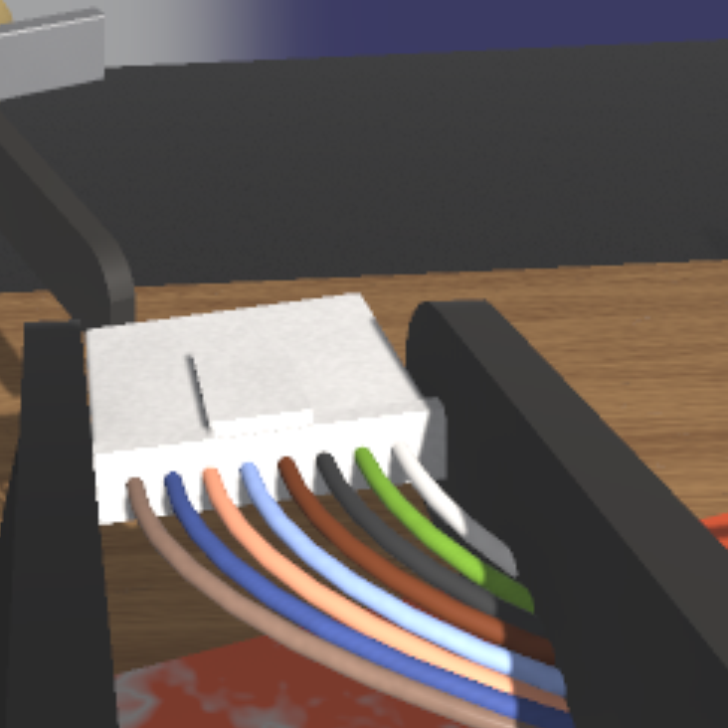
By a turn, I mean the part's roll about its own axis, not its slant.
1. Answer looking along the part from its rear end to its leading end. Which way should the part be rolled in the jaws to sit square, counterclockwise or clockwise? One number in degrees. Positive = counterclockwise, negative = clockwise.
-6

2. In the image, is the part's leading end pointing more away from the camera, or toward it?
away
